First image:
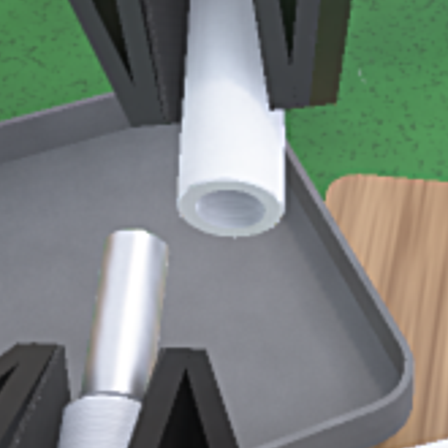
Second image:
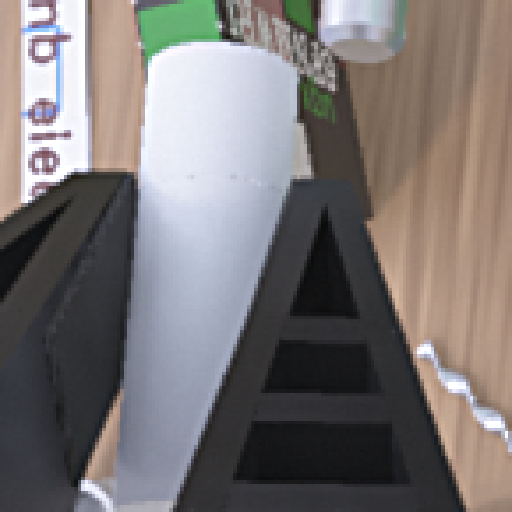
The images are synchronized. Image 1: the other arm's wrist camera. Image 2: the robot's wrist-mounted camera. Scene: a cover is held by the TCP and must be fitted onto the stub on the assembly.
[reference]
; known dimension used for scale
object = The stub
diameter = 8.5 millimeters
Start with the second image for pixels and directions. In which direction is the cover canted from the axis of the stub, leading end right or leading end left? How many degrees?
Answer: 2° left
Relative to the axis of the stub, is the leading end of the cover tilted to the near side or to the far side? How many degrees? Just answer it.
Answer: 2° to the far side
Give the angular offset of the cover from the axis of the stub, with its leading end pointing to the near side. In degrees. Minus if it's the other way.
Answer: -2
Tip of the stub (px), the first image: (137, 240)
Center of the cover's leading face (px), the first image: (230, 209)
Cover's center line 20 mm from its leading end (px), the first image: (235, 91)
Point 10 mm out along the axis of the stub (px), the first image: (146, 179)
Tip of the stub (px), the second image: (361, 50)
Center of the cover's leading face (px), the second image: (224, 70)
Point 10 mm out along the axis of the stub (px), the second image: (353, 143)
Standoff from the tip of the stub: 0.0031 m
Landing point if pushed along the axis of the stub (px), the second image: (228, 42)
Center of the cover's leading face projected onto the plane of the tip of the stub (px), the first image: (228, 229)
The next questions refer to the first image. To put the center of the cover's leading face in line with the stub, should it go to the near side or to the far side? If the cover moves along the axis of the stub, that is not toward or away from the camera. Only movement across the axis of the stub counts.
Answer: Far side
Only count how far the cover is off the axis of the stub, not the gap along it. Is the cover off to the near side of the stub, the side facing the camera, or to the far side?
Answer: near
